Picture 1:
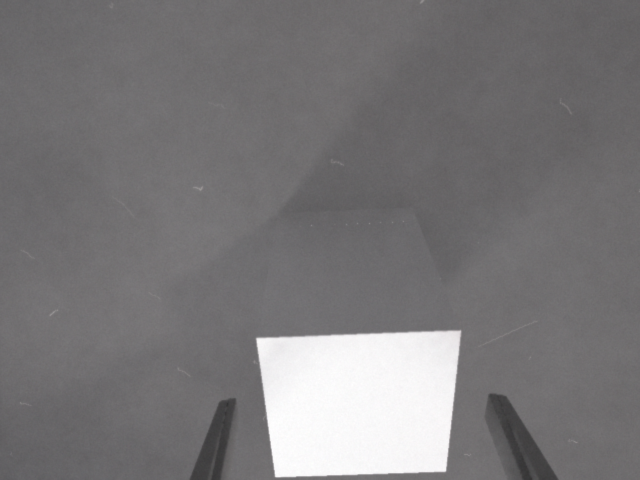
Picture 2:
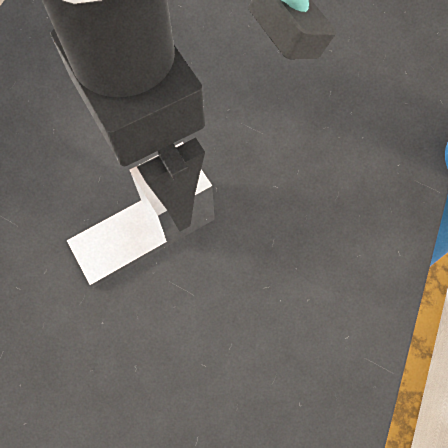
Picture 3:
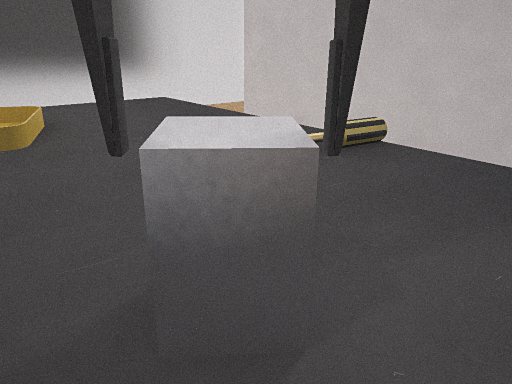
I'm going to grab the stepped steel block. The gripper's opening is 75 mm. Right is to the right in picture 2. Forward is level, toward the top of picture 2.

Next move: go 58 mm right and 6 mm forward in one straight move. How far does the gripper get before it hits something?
About 25 mm
